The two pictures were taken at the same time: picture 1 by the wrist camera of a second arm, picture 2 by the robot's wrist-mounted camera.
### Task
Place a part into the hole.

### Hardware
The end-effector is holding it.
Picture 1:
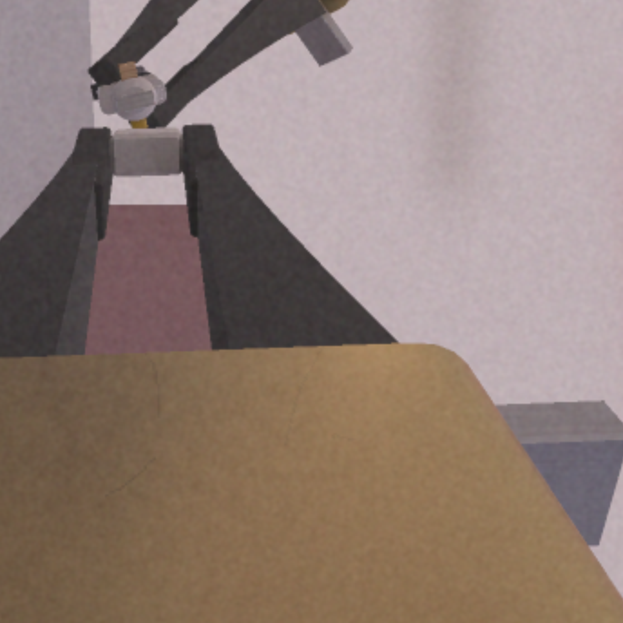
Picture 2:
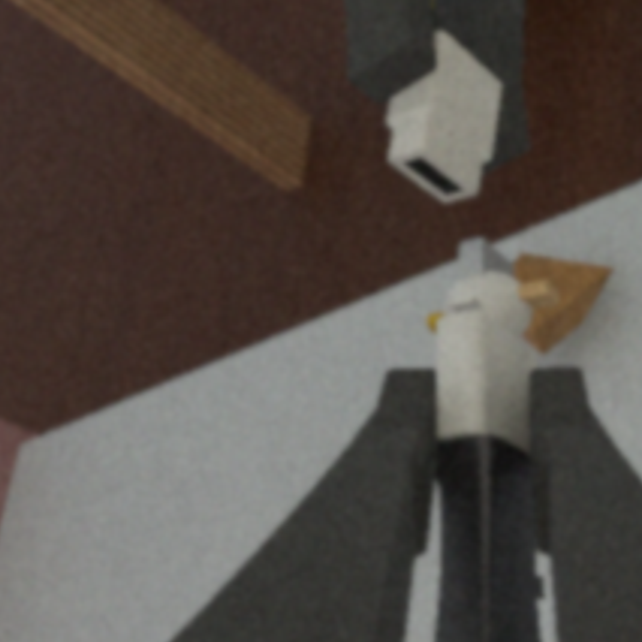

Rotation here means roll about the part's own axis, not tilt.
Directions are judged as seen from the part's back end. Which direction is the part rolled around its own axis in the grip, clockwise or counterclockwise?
counterclockwise
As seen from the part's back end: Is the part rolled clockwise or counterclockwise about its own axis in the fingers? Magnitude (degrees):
counterclockwise, 27°
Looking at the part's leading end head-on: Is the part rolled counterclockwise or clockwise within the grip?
clockwise
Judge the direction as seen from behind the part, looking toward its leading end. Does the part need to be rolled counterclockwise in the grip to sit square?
no
